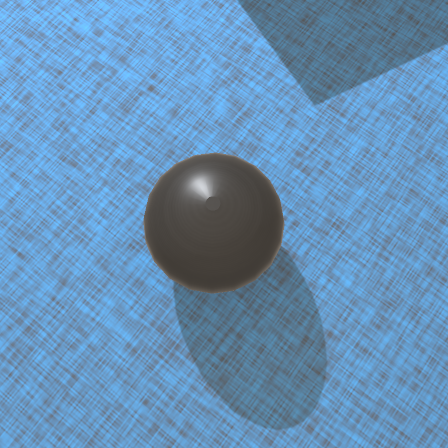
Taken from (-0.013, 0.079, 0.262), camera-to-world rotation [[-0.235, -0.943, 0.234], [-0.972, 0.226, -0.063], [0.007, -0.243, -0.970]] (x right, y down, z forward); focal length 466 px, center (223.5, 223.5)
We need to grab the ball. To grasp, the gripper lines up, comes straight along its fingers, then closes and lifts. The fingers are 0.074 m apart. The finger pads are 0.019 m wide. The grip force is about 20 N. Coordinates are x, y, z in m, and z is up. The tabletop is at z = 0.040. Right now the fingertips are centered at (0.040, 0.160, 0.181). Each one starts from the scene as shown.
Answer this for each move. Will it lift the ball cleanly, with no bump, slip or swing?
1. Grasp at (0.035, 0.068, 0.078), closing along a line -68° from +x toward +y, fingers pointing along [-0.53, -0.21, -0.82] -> Yes.
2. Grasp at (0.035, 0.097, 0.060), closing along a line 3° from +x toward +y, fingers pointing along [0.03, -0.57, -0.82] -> No.
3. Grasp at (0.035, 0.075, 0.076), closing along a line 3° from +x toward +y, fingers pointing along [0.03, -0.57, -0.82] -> Yes.
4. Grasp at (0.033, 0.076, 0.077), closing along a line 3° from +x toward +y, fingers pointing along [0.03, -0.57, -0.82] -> Yes.
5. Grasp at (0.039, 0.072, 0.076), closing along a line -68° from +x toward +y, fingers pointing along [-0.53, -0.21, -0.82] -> Yes.
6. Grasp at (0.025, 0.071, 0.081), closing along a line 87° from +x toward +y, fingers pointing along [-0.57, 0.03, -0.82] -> Yes.
